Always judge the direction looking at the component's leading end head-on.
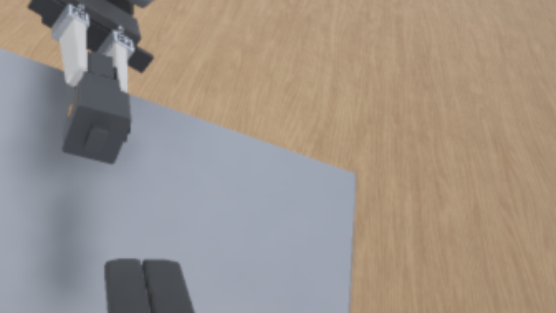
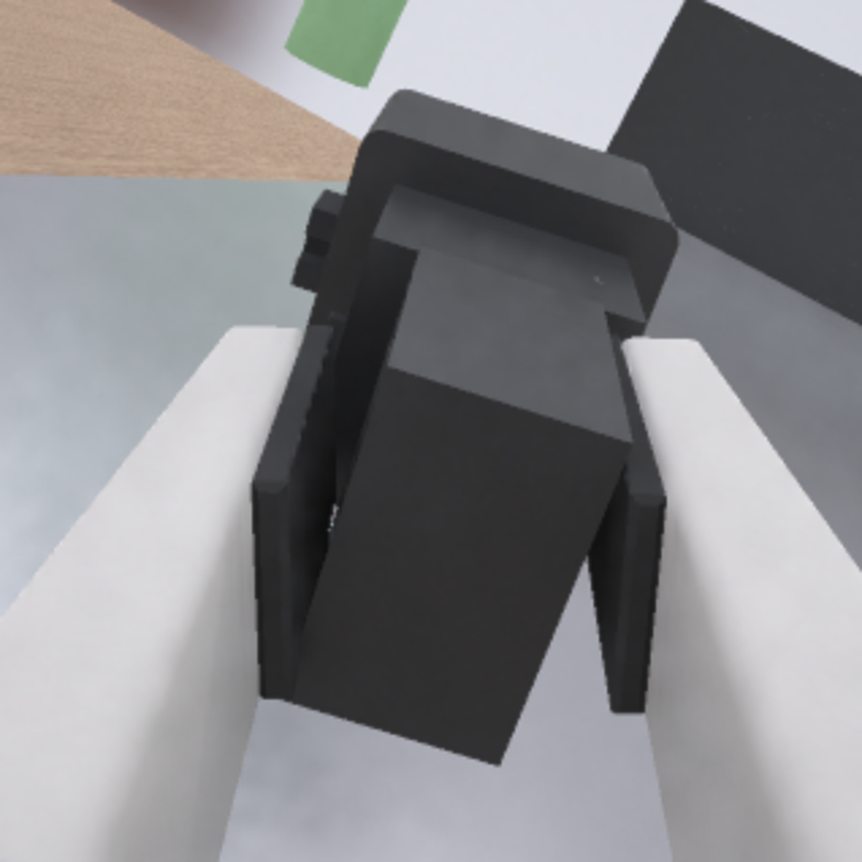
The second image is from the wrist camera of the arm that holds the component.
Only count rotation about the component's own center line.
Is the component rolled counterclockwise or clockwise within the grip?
Counterclockwise
